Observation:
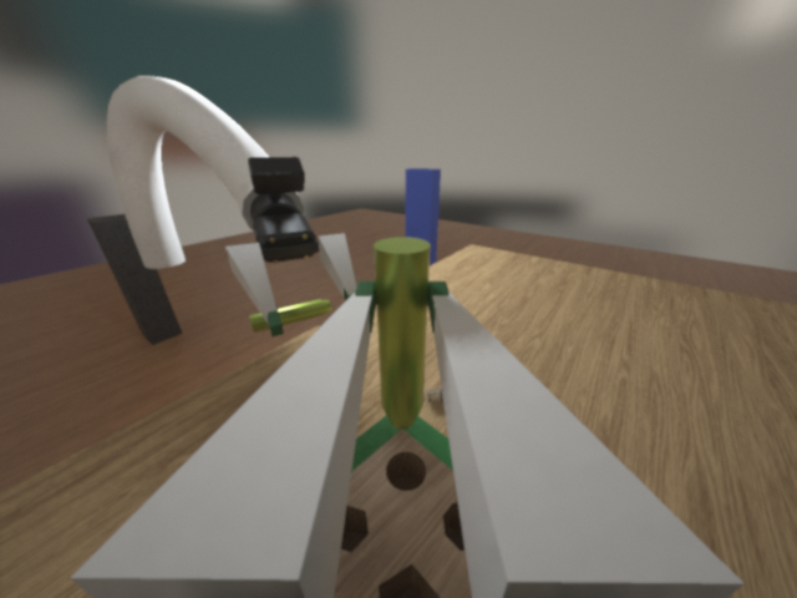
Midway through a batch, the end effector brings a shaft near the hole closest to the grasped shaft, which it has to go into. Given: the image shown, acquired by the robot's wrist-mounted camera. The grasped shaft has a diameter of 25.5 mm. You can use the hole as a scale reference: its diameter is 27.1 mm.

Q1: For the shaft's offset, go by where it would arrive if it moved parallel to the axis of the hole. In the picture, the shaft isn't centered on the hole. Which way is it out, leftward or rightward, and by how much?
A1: Leftward, 2.5 mm
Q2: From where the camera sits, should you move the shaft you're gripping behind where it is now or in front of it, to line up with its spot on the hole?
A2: In front
